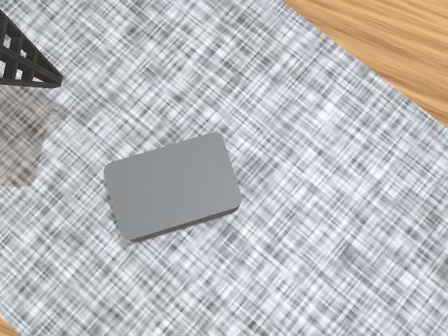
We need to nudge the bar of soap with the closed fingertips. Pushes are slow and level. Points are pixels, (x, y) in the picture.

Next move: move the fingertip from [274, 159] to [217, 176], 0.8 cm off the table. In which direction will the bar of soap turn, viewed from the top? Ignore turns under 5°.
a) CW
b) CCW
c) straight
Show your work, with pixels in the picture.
In the picture, it goes mostly left.
The center of mass is at [174, 188].
The push's line passes through the center of mass.
Pushing left, through the center of mass, slides it with almost no turn.
Answer: c
